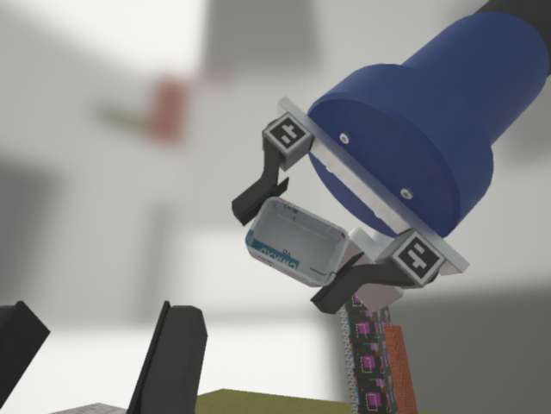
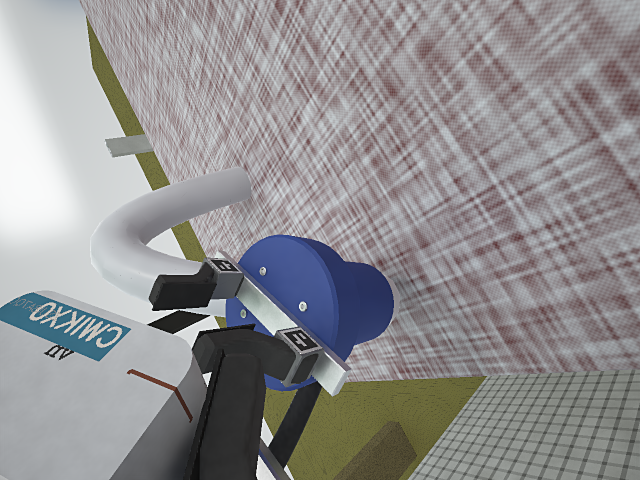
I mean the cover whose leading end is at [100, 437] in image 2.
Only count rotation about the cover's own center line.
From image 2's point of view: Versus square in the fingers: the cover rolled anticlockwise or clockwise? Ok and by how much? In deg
21° clockwise
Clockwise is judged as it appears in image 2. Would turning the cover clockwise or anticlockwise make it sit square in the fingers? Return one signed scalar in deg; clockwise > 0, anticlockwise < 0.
-21
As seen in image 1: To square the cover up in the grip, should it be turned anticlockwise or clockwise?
clockwise
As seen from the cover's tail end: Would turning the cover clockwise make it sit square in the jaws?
no
